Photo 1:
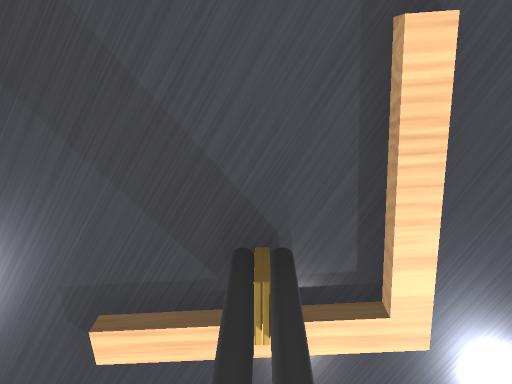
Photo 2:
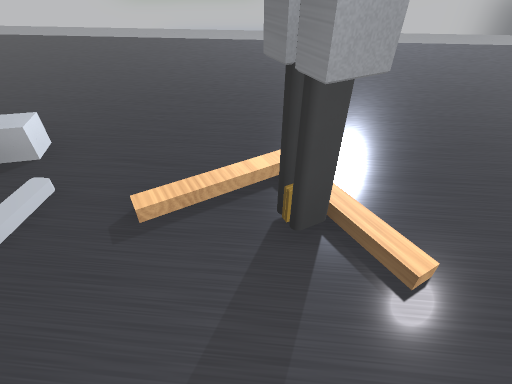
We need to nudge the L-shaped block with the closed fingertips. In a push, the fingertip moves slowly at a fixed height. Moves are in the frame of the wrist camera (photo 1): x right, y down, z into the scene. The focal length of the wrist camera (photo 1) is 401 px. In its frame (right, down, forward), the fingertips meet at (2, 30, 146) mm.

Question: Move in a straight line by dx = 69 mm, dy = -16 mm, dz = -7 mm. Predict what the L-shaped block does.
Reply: It slides along with almost no turn.
